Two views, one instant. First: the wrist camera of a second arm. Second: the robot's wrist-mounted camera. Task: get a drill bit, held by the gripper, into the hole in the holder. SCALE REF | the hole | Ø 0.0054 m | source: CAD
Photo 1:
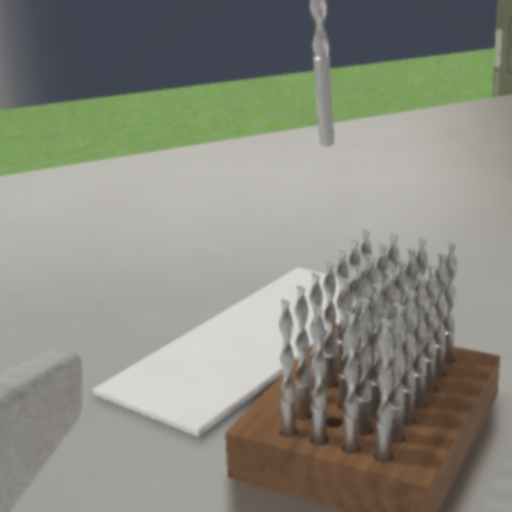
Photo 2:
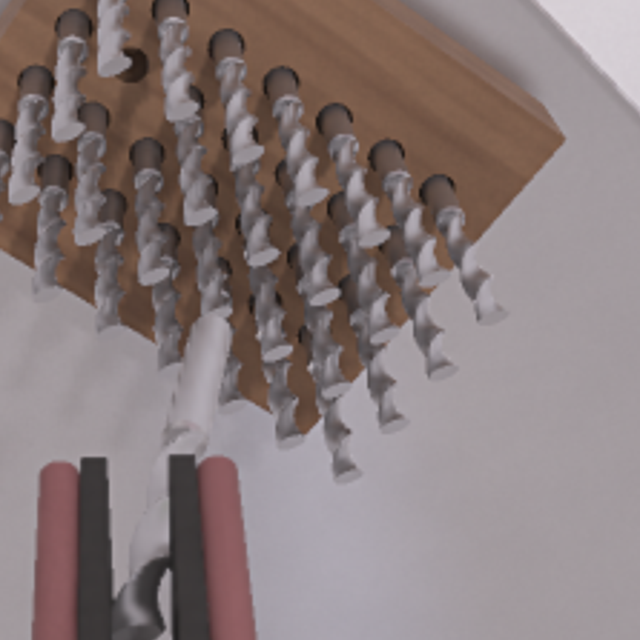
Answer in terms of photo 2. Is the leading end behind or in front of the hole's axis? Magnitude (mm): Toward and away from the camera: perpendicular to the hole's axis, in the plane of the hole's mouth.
Behind, 0.8 mm

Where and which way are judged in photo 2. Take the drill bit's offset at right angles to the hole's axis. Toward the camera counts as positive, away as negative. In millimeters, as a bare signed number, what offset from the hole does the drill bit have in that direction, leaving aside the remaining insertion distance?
-0.8

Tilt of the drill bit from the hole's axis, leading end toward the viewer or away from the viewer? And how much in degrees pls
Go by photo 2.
Away, 5.3°

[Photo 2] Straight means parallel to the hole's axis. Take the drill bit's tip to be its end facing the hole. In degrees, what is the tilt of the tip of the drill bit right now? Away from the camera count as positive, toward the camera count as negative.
+5.3°

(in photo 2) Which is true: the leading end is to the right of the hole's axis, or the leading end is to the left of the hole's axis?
Right

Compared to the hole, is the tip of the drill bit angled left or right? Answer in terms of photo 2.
Right.

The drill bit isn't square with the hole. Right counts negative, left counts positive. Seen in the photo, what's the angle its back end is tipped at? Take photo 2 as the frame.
8.5°

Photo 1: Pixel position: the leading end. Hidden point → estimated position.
(327, 143)

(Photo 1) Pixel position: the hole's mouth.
(333, 422)

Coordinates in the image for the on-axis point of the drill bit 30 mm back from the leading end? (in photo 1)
(320, 36)

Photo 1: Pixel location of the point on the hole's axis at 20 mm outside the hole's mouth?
(332, 362)

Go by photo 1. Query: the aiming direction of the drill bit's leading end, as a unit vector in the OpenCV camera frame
[0.07, 0.87, 0.49]

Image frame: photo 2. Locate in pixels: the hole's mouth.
(130, 65)

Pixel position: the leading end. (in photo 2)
(211, 332)

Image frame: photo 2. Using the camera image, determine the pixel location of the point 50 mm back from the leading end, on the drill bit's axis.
(144, 597)

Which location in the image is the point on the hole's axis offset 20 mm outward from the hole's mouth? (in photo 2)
(132, 113)

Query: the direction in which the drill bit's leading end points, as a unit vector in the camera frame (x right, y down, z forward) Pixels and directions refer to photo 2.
[0.17, -0.46, 0.87]

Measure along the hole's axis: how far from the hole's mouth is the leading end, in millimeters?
82.6 mm

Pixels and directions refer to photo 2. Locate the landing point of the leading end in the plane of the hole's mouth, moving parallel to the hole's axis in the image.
(179, 65)

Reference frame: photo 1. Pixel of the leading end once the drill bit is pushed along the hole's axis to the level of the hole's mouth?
(329, 409)

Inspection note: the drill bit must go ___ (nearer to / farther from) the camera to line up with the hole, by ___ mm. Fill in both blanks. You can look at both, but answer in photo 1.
Nearer to, 6.8 mm

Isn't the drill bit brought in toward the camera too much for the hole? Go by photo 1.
No
